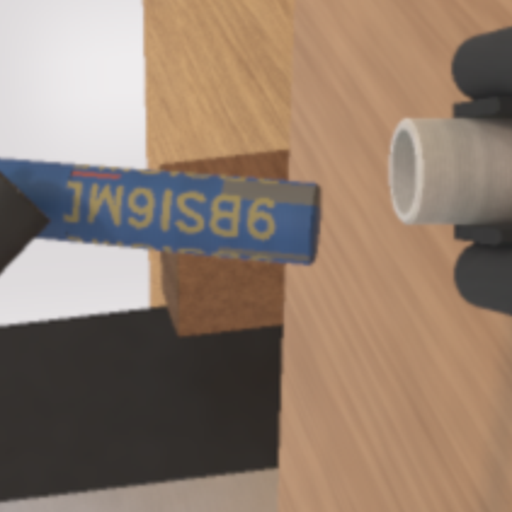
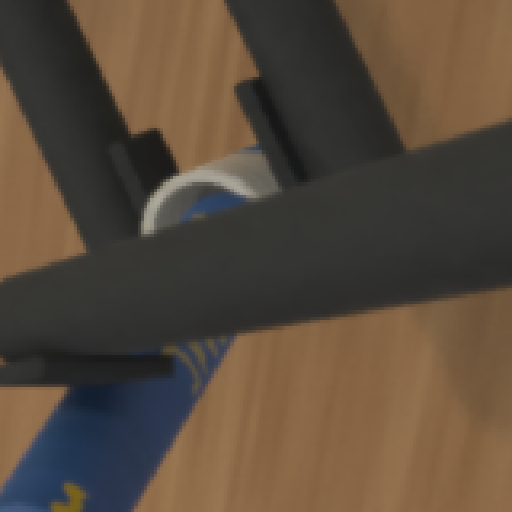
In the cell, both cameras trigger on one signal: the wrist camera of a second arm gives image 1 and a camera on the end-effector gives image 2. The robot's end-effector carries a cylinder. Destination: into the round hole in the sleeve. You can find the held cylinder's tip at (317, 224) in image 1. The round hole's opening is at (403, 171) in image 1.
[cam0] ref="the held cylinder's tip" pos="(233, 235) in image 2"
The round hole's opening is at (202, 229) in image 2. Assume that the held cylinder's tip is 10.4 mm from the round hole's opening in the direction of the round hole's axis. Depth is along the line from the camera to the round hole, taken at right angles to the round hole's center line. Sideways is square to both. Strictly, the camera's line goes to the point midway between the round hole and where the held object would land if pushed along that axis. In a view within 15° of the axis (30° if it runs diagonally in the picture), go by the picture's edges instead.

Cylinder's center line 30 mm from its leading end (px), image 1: (87, 204)
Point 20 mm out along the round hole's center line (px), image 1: (244, 172)
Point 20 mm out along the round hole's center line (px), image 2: (131, 261)
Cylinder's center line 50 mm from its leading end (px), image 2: (70, 495)
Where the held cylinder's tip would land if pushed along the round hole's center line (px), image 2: (268, 219)
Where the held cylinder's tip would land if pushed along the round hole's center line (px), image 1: (400, 224)
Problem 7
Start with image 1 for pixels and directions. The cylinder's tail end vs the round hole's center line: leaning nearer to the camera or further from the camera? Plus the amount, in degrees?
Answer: Further, 17.8°
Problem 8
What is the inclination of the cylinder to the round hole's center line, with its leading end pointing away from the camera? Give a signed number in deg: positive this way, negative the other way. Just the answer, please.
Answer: -17.8
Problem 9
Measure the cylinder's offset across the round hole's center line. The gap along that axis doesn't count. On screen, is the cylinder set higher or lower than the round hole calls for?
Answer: lower
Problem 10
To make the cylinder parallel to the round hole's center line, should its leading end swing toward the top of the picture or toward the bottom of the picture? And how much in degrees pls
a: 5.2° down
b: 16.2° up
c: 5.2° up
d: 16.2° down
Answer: c
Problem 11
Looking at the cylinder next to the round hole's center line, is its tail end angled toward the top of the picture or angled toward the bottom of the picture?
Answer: Up
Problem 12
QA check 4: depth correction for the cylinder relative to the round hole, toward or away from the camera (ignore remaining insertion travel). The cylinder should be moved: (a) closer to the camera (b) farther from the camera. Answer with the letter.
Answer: a
